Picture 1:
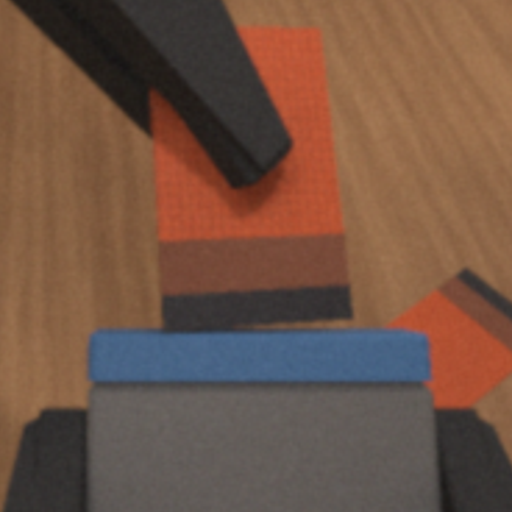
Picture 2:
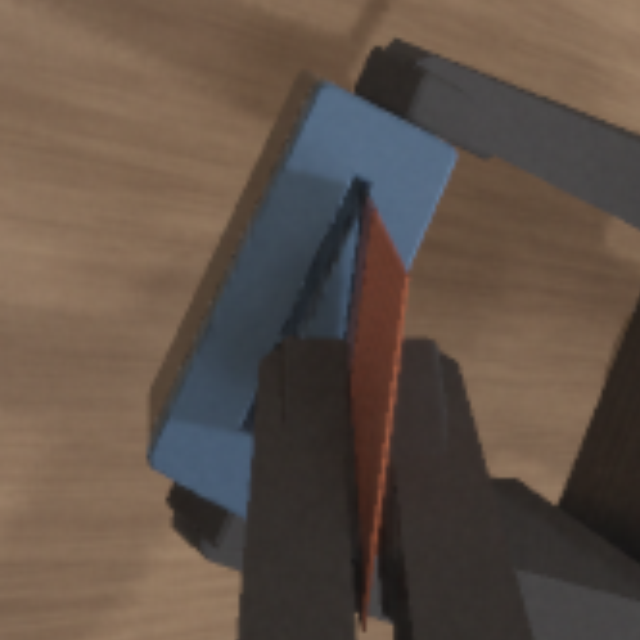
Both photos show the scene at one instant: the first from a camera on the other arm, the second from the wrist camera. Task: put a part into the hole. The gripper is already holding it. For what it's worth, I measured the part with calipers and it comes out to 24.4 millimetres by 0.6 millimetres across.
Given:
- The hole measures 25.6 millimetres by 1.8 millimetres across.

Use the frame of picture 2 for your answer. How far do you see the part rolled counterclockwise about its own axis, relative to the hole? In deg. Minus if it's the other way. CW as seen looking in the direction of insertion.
17.8
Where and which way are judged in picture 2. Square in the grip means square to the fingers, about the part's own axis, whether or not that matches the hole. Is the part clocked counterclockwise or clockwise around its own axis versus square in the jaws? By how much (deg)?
Clockwise, 7.9°
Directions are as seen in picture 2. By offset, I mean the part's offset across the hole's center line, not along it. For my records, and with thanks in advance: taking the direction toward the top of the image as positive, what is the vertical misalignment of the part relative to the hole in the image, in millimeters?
-1 mm
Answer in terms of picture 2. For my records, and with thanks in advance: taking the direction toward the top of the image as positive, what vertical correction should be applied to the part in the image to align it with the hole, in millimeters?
+1 mm
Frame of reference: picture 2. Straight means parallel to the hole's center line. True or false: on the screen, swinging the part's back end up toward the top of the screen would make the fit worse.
False
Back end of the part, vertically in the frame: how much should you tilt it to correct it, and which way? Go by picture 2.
2.3°, up
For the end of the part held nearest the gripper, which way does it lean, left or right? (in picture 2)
left
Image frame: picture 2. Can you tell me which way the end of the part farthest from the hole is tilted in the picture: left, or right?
Left
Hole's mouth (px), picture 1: [253, 330]
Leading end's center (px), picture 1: [261, 325]
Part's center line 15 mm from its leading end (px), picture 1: [249, 195]
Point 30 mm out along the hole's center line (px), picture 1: [247, 84]
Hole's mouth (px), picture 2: [306, 303]
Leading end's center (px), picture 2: [348, 320]
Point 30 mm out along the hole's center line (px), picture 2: [343, 383]
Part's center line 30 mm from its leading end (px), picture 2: [377, 421]
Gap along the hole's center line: 1 mm
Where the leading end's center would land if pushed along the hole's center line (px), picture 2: [347, 318]
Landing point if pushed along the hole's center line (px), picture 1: [261, 332]
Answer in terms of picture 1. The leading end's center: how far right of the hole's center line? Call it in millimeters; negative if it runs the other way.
1
